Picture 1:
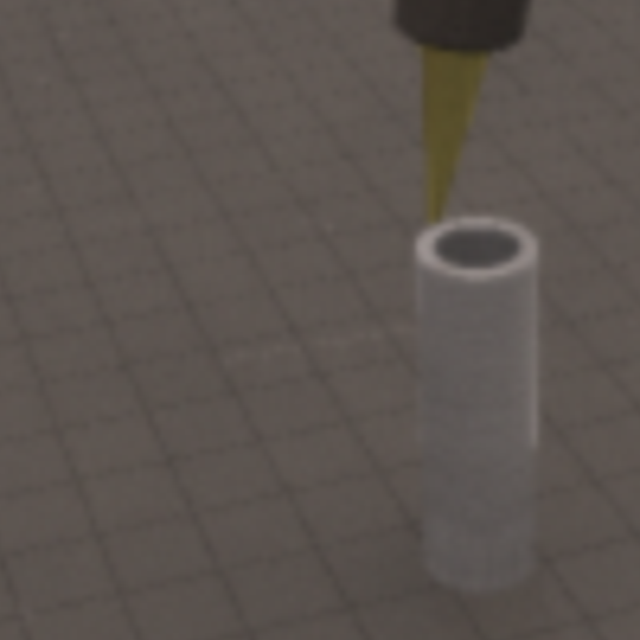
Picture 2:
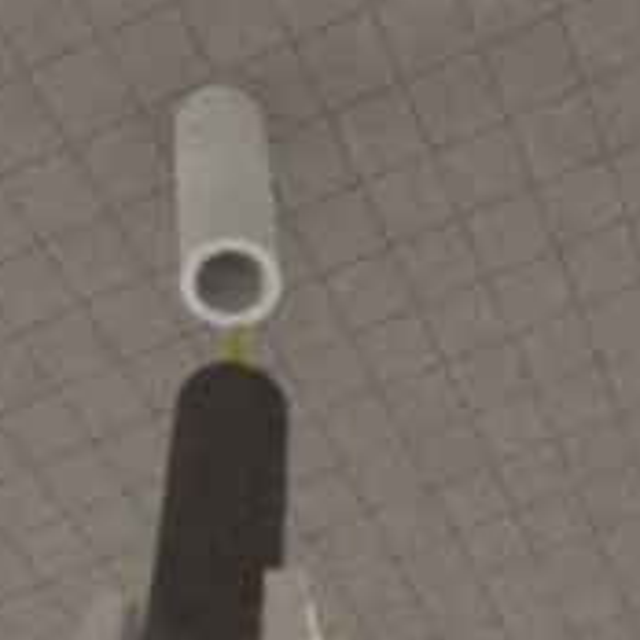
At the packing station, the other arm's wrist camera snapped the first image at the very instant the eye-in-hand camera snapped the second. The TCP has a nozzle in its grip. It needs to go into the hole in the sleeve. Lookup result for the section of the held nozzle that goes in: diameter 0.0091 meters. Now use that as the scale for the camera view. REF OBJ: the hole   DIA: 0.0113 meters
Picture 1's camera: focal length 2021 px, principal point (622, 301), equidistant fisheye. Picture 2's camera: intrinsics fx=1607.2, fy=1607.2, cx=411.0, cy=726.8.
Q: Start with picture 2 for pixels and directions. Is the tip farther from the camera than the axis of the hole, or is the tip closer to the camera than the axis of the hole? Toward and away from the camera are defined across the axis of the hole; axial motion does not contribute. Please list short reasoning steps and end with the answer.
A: Picture 2: tip at (239, 327), hole at (231, 283)
Picture 1: tip at (434, 222), hole at (477, 247)
Let g be the gap along the axis, d the offset away from picture 2's camera, and s the offset to the right in picture 2
s ≈ 0.8 mm
In picture 2 it looks 6.6 mm out along the axis: 0.53 g + 0.85 d = 6.6
In picture 1 it looks 3.1 mm out along the axis: 0.87 g + 0.01 d - 0.49 s = 3.1
Solving: g = 4.0 mm, d = 5.3 mm
Answer: Farther
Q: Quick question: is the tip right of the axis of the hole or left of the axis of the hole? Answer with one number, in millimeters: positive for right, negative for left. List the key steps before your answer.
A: Tip at (239, 327), hole at (231, 283)
Gap along the axis ≈ 3.9 mm
Pushed straight in, it lands at (238, 313)
Its miss has a component of 5.1 px right
Scale that way ≈ 6.48 px/mm
Offset = 5.1 / 6.48 = 0.8 mm
Answer: 0.8
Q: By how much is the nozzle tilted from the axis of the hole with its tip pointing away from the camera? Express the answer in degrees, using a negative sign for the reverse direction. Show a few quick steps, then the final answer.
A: Tip at (239, 327)
50 mm back along its center line: (224, 504)
If it were straight, that would be at (255, 539)
The difference has a component of 34.6 px closer to the camera
At about 5.83 px/mm, that's 34.6 / 5.83 = 5.9 mm
Its tail end leans asin(5.9 / 50) = 7° that way, so its tip points farther from the camera
Answer: 7
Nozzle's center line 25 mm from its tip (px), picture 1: (457, 33)
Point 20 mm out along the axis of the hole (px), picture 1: (476, 102)
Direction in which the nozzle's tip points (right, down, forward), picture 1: [-0.15, 0.89, 0.43]
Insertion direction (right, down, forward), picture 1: [-0.03, 0.86, 0.51]
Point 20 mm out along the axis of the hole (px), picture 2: (236, 358)
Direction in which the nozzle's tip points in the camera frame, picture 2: [-0.04, -0.65, 0.76]
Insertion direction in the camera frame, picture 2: [-0.11, -0.73, 0.67]
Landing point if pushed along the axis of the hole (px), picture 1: (434, 249)
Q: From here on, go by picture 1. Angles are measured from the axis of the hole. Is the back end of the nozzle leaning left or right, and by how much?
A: Right, 7°
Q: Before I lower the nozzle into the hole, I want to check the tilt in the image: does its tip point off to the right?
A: No
